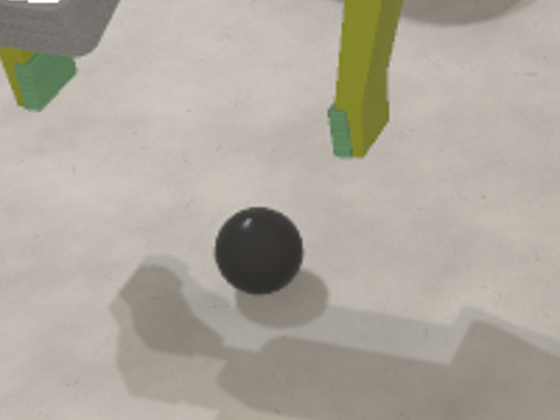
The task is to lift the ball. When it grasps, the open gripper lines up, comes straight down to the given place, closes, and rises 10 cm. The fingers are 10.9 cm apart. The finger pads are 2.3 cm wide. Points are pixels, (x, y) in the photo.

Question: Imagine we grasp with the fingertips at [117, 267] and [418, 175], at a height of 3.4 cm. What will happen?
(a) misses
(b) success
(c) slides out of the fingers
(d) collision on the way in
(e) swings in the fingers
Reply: a
